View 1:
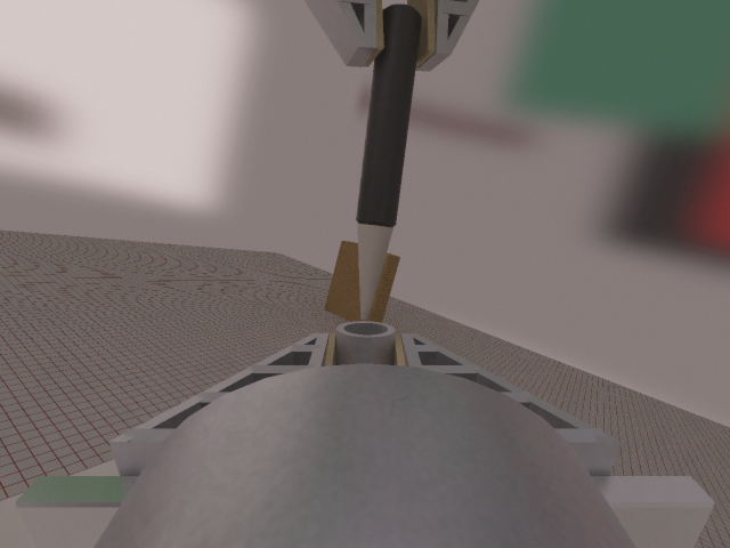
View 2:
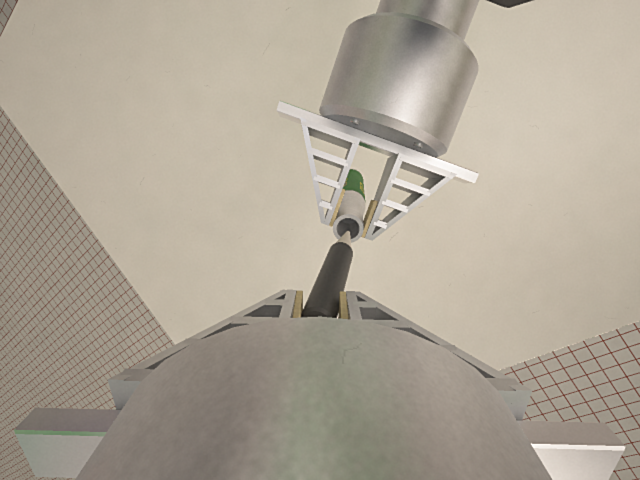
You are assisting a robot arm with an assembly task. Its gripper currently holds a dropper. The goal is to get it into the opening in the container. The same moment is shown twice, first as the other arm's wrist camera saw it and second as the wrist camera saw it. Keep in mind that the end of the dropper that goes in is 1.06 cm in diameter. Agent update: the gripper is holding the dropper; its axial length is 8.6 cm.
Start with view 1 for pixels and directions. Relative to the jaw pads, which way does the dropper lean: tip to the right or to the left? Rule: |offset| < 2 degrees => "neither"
Left

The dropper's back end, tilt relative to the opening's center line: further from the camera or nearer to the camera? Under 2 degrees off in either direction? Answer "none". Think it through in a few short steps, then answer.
If it were straight, the dropper would be seen about 76° from end-on
It's seen about 77° from end-on
Its back end leans 77 - 76 = 1° further from the camera, so its tip points nearer to the camera
So: none

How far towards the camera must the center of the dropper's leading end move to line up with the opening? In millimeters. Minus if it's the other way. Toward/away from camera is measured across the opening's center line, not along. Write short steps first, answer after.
View 1: tip at [364, 319], opening at [365, 328]
View 2: tip at [348, 232], opening at [348, 228]
Let g be the gap along the axis, d the offset away from view 1's camera, and s the offset to the right in view 1
s ≈ -0.6 mm
In view 1 it looks 2.8 mm out along the axis: 0.96 g + 0.27 d = 2.8
In view 2 it looks 2.2 mm out along the axis: 0.34 g + 0.9 d - 0.28 s = 2.2
Solving: g = 2.6 mm, d = 1.3 mm
So: 1.3

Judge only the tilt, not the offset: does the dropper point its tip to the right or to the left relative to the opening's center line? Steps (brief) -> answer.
Tip at [364, 319]
50 mm back along its center line: [385, 147]
If it were straight, that would be at [369, 145]
The difference has a component of 16.1 px to the right
At about 3.54 px/mm, that's 16.1 / 3.54 = 4.5 mm
Its back end leans asin(4.5 / 50) = 5° that way, so its tip points to the left
So: Left

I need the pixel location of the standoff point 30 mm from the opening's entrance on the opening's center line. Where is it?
[368, 226]

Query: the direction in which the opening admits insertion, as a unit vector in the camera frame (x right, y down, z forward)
[-0.03, 0.99, 0.13]

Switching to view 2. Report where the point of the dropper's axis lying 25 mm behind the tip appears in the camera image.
[341, 250]

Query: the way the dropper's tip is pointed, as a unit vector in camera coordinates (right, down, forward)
[0.20, -0.36, 0.91]

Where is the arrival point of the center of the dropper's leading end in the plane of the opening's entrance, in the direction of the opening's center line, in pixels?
[348, 231]

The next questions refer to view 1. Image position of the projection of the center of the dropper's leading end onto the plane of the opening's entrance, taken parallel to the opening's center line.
[364, 327]

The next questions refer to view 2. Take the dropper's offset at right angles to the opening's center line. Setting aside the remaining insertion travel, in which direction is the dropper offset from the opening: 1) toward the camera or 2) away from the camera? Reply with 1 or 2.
2
